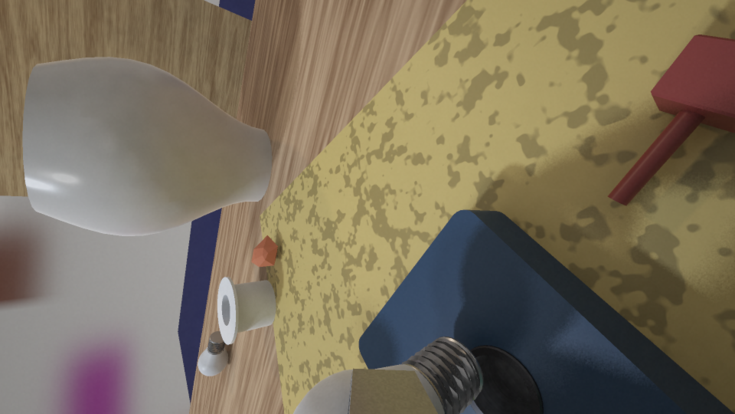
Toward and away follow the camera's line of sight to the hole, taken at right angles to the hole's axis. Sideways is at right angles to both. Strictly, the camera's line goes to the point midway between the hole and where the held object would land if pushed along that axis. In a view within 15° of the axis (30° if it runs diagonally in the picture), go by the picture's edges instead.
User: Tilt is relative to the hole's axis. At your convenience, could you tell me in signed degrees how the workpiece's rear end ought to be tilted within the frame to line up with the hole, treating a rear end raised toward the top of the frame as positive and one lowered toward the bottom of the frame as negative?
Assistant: +7°

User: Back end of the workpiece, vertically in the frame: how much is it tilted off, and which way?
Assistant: 7°, down

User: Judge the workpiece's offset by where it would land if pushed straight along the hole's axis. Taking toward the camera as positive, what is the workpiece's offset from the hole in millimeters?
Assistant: -1.6 mm

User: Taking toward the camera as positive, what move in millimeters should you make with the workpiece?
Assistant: 1.6 mm

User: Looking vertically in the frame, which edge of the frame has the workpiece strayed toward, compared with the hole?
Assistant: The top edge

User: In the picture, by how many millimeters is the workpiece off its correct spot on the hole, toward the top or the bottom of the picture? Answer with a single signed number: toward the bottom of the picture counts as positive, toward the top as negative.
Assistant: -9.8 mm

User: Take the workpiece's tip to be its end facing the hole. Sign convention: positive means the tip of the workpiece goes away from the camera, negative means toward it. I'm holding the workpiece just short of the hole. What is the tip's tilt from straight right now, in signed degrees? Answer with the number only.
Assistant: -10
